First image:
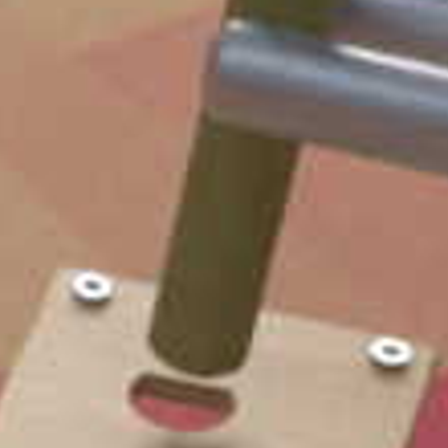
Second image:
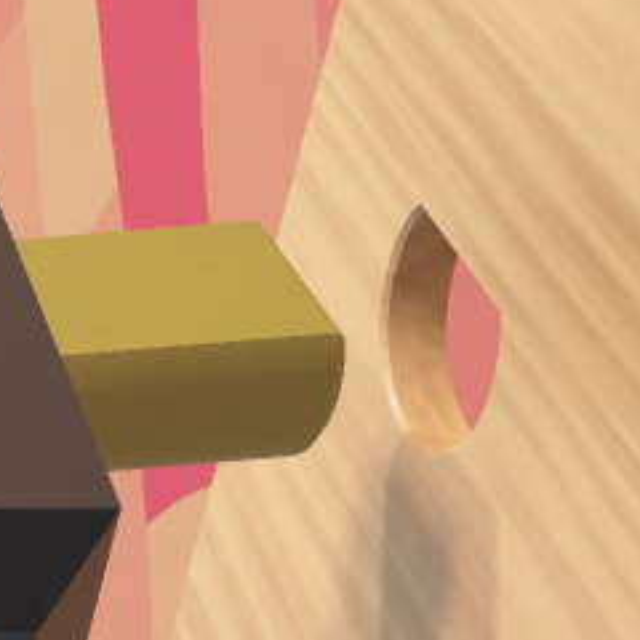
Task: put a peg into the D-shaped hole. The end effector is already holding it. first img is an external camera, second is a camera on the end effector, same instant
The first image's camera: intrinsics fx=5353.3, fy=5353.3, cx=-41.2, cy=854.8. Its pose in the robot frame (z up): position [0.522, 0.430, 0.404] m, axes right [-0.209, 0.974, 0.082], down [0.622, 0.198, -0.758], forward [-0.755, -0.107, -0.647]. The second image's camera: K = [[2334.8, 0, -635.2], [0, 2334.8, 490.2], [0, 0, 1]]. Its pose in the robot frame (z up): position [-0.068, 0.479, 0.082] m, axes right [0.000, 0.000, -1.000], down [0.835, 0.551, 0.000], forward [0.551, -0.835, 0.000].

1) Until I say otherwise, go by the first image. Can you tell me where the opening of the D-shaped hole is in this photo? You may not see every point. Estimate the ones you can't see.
(182, 399)
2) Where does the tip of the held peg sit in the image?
(196, 348)
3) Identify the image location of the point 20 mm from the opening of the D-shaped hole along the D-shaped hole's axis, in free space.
(200, 262)
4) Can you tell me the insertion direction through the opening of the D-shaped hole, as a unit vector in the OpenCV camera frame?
[-0.08, 0.76, 0.65]
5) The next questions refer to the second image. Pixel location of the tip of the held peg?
(292, 332)
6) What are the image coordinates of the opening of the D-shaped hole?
(437, 324)
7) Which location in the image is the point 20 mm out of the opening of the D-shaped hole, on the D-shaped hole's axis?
(45, 324)
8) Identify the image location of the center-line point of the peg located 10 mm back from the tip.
(100, 348)
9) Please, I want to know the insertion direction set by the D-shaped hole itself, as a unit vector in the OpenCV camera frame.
[1.00, 0.00, 0.00]
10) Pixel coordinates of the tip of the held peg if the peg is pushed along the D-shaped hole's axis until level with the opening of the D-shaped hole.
(444, 332)
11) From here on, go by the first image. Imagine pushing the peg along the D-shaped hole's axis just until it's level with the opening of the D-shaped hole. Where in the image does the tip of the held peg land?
(189, 400)
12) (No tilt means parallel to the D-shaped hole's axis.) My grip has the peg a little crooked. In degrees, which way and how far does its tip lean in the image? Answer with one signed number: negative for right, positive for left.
5°
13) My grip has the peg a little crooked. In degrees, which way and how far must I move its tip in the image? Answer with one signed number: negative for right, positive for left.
-5°
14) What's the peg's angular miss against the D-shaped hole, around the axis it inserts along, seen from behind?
2 degrees clockwise
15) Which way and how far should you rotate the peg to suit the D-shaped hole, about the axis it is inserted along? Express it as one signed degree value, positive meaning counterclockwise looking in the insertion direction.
+2°
